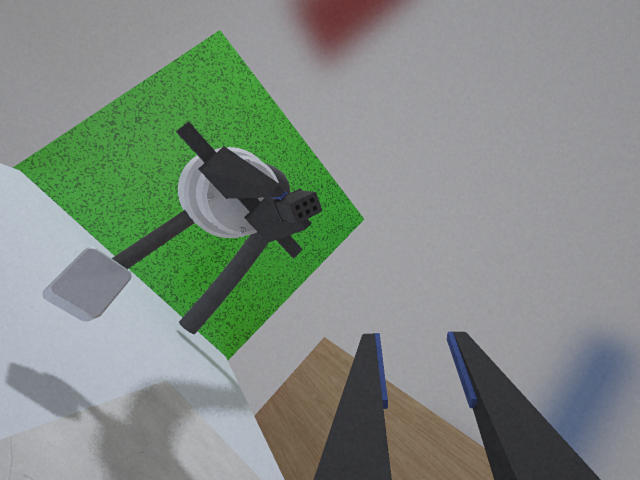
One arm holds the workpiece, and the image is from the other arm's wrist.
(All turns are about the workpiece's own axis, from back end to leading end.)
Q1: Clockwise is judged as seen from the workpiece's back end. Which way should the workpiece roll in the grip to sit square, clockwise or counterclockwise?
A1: clockwise
